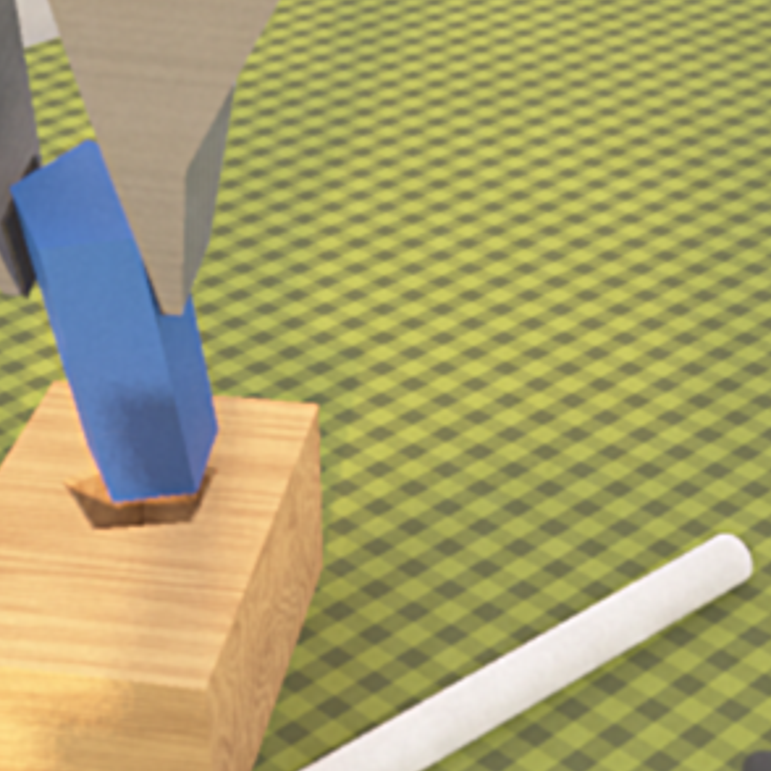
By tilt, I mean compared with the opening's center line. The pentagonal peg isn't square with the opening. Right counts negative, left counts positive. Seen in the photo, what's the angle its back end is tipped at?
6°
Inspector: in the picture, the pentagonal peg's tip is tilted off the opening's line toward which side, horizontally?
Right
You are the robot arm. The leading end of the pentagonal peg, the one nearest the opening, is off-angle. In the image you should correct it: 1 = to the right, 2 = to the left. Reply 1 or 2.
2
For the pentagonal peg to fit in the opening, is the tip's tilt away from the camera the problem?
Yes
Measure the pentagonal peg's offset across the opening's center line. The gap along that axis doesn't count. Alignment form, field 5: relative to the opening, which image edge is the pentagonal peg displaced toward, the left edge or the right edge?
Right edge
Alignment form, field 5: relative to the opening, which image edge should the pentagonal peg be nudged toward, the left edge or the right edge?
Left edge
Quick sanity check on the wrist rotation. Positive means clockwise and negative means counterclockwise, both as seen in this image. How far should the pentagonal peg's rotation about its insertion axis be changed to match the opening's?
-3°
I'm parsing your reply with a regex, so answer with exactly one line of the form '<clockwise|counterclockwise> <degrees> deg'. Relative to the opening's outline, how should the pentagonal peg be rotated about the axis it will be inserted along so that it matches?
counterclockwise 3 deg
